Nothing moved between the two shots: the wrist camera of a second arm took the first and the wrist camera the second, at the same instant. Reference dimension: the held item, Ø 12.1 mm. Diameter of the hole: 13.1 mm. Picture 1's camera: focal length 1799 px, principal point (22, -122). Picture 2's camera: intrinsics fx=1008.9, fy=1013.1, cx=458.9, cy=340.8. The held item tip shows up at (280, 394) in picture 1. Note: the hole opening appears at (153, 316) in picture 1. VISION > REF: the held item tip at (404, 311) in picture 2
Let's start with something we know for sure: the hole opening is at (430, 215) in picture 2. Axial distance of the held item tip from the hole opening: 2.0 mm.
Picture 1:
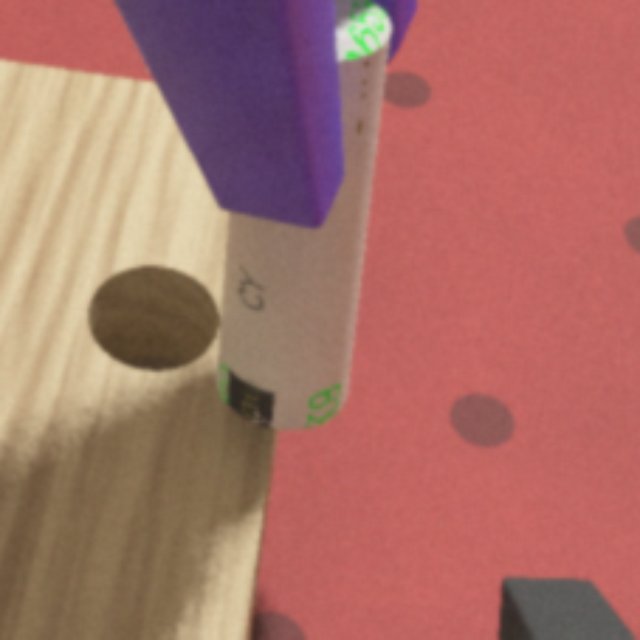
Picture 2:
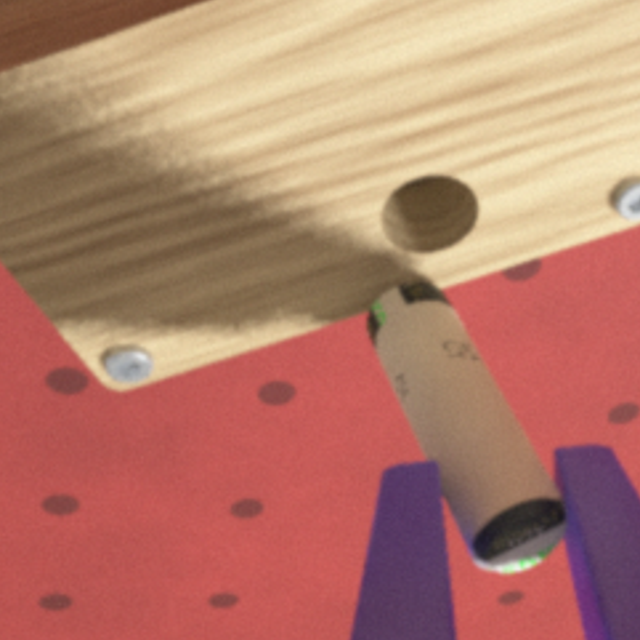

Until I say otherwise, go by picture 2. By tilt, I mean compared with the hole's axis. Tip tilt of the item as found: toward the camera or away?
As found, the tip is tilted 2° away from the camera.

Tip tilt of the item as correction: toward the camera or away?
As correction, the tip should be tilted 2° toward the camera.

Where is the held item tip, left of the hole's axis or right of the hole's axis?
left

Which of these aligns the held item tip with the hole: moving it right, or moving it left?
right

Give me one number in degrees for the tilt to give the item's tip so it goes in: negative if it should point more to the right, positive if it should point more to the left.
-11°

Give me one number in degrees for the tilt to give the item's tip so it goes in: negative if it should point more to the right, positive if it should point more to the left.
-11°

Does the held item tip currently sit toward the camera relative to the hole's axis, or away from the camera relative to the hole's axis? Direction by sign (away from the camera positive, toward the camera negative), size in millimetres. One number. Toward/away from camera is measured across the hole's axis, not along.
14.2

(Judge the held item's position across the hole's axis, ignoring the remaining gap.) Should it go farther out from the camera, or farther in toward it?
Farther in toward the camera, 14.2 mm.

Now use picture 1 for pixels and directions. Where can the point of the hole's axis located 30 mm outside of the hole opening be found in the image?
(160, 98)

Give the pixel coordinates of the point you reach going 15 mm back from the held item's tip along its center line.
(292, 265)

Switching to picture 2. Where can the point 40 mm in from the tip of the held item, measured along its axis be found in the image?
(519, 531)

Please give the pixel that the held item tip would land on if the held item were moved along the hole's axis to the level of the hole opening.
(402, 301)

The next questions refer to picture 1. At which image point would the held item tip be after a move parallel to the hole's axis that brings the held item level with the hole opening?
(279, 406)

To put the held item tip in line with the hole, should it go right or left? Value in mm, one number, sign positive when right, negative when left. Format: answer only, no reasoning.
-12.5

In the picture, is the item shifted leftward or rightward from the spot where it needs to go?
It's shifted rightward.
